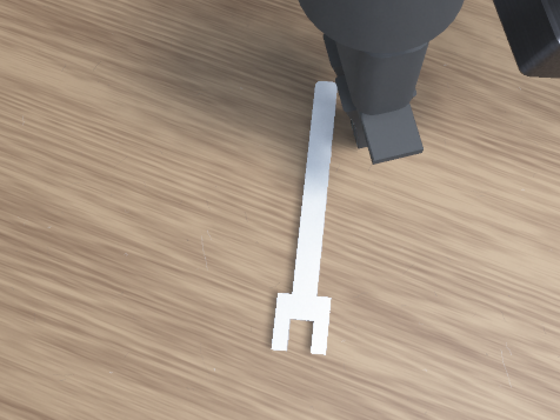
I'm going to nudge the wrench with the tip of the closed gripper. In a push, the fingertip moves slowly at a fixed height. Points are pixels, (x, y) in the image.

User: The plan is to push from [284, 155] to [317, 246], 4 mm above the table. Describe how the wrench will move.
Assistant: It slides along with almost no turn.
